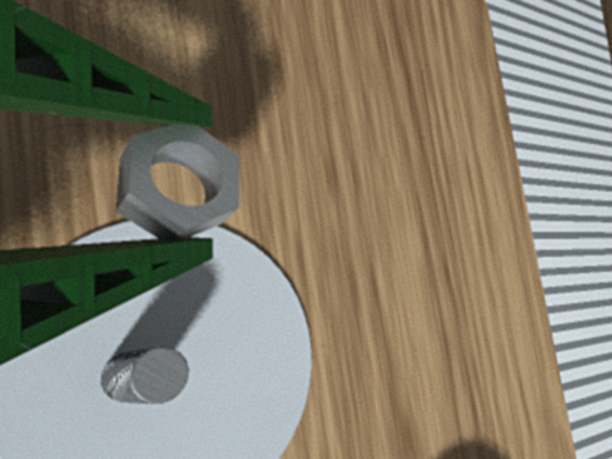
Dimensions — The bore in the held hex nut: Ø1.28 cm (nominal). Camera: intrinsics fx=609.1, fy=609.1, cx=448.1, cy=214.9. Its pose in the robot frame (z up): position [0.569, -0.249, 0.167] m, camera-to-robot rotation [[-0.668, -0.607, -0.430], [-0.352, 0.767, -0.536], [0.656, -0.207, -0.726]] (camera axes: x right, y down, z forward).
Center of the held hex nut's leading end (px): (171, 192)
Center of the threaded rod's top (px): (161, 375)
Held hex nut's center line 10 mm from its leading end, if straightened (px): (189, 179)
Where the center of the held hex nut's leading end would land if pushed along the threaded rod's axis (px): (146, 210)
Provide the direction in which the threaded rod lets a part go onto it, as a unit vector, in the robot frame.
[0.00, 0.00, -1.00]
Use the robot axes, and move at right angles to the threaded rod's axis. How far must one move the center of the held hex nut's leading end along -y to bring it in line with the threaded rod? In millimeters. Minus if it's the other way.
-27
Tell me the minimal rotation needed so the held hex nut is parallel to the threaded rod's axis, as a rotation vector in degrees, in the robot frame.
[-5, -5, 0]
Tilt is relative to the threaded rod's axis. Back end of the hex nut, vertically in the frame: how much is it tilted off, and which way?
7°, up
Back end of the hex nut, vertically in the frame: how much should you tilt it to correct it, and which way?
7°, down
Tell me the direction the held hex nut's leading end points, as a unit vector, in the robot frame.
[-0.09, 0.08, -0.99]
